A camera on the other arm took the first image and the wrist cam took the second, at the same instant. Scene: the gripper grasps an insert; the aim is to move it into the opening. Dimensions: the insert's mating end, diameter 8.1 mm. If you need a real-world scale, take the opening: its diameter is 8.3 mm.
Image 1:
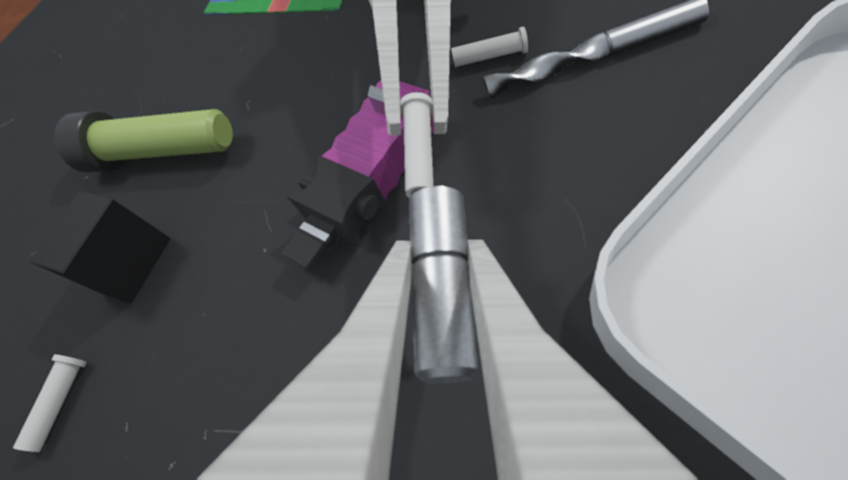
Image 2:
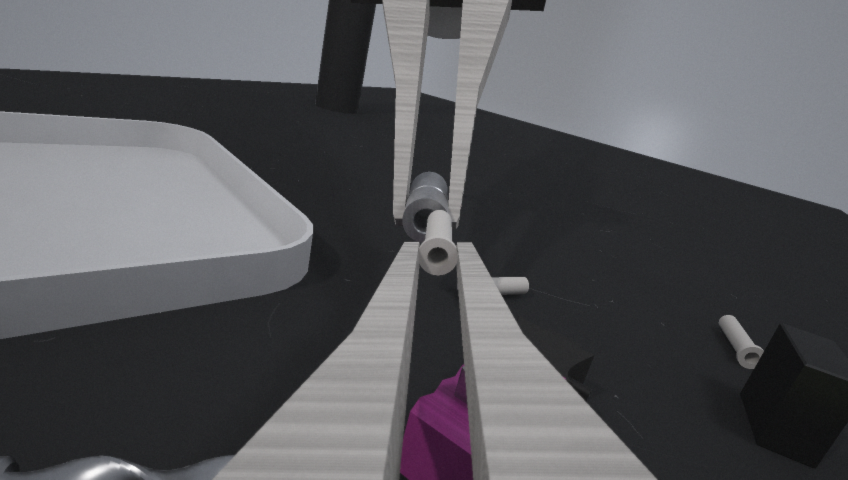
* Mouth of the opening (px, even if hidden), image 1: [436, 200]
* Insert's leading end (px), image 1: [419, 193]
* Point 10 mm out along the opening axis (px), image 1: [434, 171]
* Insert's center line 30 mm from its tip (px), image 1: [416, 111]
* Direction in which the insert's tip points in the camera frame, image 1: [0.04, 0.91, -0.42]
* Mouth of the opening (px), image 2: [425, 221]
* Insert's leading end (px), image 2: [439, 221]
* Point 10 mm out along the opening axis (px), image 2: [424, 229]
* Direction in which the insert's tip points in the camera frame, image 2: [0.03, -0.33, 0.94]
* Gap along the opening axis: 2.3 mm
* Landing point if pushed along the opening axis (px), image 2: [439, 219]
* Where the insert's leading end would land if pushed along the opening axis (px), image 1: [419, 200]
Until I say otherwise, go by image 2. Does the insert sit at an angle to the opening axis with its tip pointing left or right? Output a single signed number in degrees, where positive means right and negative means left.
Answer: 0
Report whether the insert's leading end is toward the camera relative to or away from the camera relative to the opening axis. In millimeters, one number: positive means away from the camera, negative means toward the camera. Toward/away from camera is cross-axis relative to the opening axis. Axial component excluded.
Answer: -0.9
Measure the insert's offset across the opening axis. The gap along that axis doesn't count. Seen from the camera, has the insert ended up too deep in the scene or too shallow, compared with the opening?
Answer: Too shallow
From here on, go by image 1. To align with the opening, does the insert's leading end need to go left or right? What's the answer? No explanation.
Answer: Right
